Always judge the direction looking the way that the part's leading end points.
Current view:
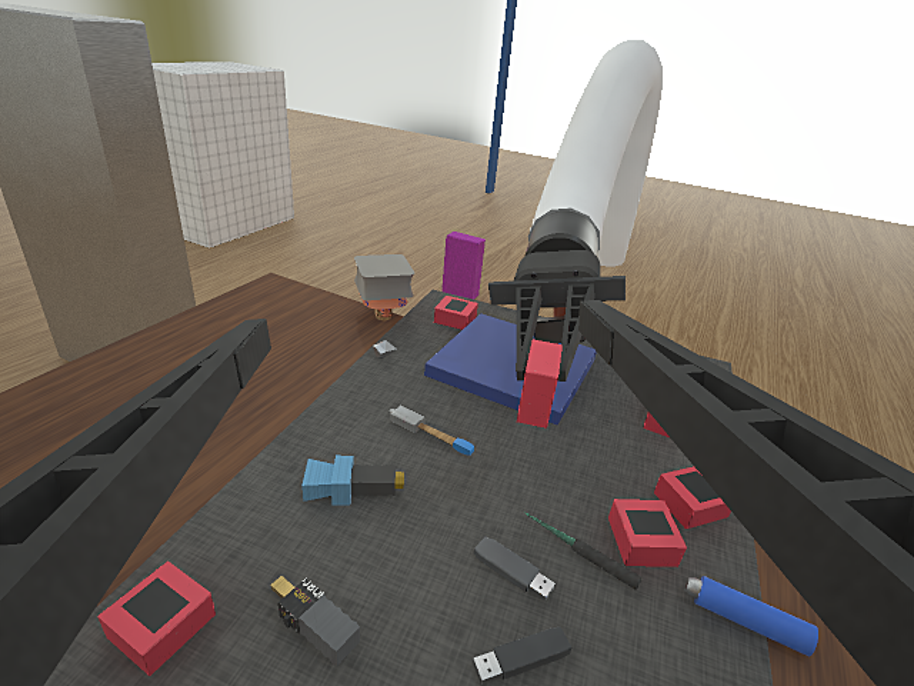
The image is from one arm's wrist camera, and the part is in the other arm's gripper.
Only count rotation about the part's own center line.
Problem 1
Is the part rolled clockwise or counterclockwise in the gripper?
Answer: counterclockwise
